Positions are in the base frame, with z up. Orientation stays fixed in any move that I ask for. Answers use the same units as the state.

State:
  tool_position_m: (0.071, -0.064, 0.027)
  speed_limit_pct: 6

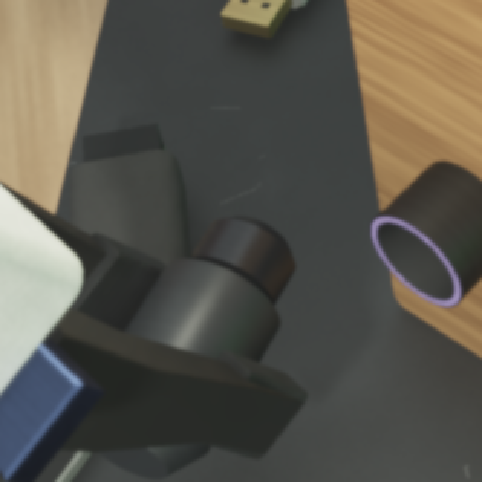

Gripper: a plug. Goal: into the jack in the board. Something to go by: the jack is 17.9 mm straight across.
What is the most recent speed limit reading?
6%
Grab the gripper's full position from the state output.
(0.071, -0.064, 0.027)
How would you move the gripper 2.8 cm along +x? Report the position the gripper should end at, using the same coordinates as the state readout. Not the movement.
(0.099, -0.064, 0.027)
